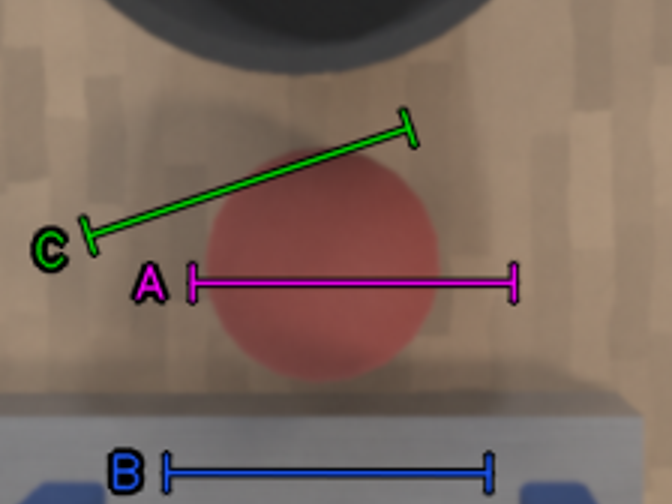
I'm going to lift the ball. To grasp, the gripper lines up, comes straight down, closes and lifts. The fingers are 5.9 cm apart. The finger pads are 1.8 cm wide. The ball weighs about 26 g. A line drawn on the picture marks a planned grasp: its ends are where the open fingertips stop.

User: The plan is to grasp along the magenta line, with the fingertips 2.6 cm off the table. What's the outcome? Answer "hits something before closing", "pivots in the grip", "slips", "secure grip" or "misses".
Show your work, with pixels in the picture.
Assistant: Open fingertips: (192, 282) and (513, 282)
Way in: clear.
The fingers overlap it by 1.8 cm from their tips.
Width at the pads: 4.2 cm
Once gripped, the pads press on it about 10° from head-on.
Weight: about 26 g
Center of mass: (323, 263), 0.3 cm horizontally from the middle of where it's gripped
The pads can hold that.
Answer: secure grip
